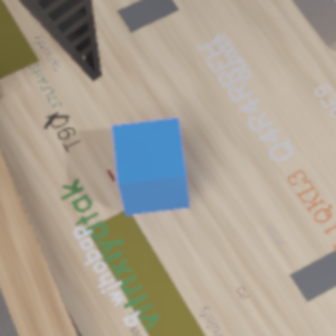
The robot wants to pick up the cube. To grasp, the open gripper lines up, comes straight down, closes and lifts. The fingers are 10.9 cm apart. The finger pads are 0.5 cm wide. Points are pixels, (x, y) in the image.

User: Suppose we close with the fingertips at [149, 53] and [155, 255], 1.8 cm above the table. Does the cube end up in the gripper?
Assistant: Yes
